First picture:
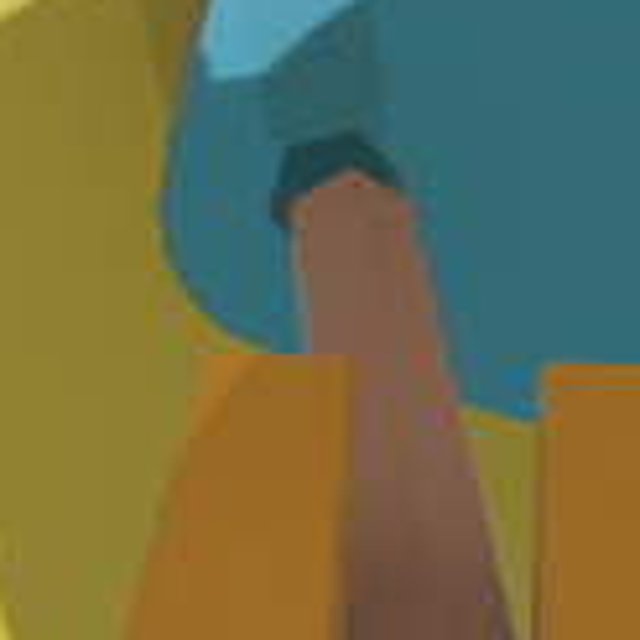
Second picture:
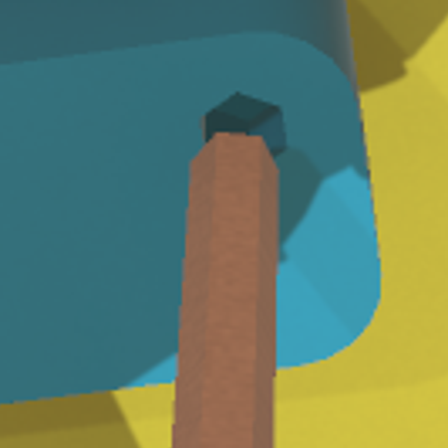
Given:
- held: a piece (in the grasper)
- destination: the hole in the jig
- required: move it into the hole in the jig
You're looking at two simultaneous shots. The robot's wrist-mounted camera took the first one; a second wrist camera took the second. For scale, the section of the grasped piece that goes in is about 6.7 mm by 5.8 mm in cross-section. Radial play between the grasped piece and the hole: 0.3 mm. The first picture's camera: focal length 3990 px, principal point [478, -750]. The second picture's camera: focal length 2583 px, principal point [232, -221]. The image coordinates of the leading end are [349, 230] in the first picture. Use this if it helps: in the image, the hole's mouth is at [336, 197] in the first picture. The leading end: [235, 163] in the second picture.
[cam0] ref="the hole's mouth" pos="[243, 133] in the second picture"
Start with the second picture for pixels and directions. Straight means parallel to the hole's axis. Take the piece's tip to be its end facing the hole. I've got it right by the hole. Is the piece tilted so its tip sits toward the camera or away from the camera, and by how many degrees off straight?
Tip toward the camera, 2°
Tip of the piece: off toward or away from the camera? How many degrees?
Toward, 2°
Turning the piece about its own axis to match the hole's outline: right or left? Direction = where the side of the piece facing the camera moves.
Right
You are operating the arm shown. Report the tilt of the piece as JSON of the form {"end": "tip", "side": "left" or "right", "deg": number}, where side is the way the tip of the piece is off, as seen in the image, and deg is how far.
{"end": "tip", "side": "right", "deg": 2}
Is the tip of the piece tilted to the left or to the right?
The tip is tilted to the right.
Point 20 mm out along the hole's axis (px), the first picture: [336, 328]
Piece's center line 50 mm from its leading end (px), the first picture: [422, 613]
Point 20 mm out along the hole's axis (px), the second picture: [248, 282]
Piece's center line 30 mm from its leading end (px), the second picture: [223, 423]
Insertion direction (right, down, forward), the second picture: [-0.01, -0.39, 0.92]
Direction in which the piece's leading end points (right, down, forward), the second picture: [0.03, -0.43, 0.90]
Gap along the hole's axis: 4.4 mm
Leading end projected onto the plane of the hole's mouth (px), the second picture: [234, 133]
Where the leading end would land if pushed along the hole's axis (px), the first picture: [349, 203]
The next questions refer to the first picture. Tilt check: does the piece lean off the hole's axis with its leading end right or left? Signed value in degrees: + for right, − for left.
-3
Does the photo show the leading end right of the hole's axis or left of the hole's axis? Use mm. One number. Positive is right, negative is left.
0.6
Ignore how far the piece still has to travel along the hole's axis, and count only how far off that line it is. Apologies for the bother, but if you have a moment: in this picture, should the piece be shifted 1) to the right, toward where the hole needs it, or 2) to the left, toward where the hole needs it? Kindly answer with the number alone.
2
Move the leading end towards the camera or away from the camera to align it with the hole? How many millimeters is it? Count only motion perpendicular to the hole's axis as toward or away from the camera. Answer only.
Towards, 0.3 mm
